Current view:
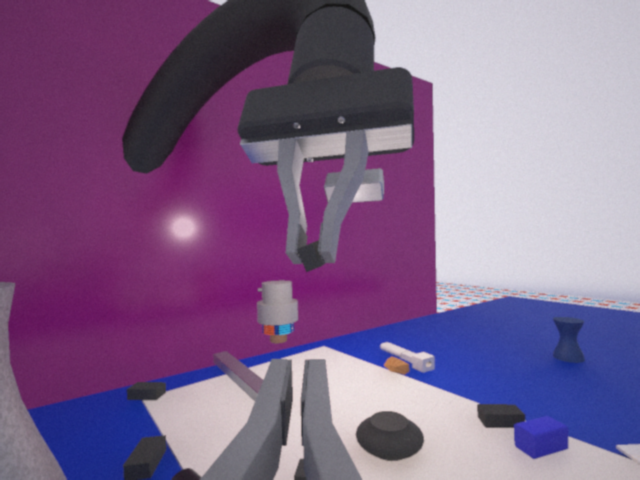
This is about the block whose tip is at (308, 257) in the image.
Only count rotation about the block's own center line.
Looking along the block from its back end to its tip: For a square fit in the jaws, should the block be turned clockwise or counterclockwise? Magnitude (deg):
20 degrees counterclockwise
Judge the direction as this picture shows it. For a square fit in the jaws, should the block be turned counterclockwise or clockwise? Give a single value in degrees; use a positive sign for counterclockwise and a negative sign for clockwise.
-20
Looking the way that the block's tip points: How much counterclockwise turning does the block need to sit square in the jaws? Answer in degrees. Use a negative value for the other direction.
20
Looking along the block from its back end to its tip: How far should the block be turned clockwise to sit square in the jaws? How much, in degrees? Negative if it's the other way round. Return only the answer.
-20
